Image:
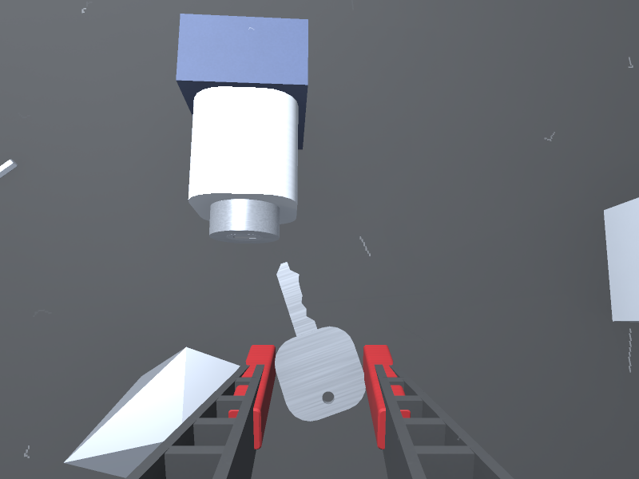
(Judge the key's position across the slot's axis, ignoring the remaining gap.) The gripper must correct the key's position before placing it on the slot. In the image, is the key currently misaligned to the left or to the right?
To the right
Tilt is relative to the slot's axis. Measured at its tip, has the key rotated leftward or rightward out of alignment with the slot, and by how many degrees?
Leftward, 18.8°
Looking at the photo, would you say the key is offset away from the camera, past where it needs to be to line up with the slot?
No
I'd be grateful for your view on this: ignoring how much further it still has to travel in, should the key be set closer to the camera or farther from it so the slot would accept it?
farther
